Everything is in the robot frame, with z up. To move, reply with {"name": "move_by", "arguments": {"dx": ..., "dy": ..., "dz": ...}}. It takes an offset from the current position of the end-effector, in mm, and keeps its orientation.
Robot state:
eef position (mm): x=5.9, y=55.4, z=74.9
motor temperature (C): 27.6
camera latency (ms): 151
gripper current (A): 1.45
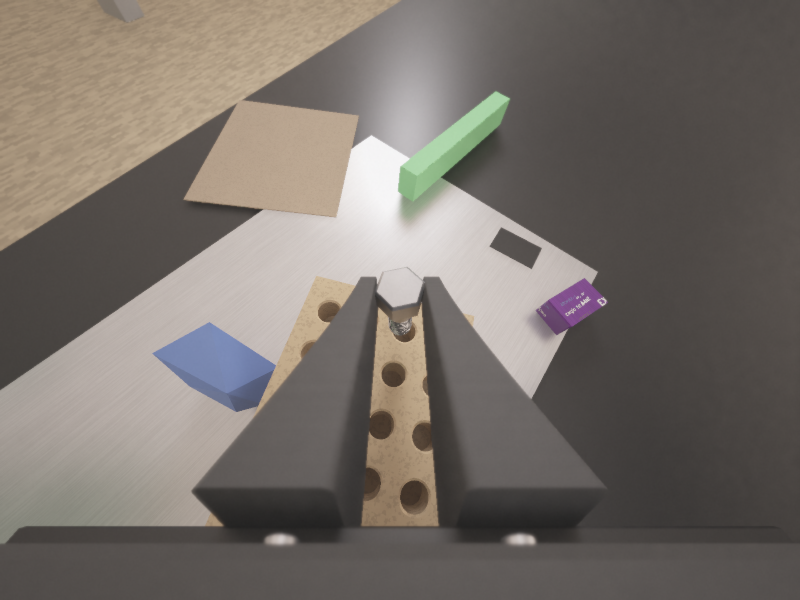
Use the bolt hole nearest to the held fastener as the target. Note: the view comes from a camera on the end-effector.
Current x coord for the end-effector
5.9 mm

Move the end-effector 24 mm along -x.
{"name": "move_by", "arguments": {"dx": -24.0, "dy": 0.0, "dz": 0.0}}

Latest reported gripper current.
1.45 A
